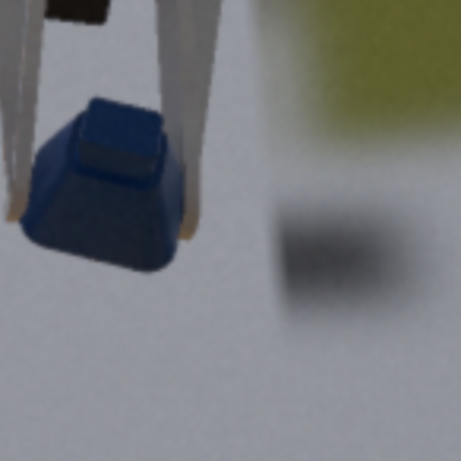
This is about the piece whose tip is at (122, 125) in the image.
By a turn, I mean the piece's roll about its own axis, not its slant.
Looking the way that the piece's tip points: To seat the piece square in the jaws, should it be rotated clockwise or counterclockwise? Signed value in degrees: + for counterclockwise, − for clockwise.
-11.4

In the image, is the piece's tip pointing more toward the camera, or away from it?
toward
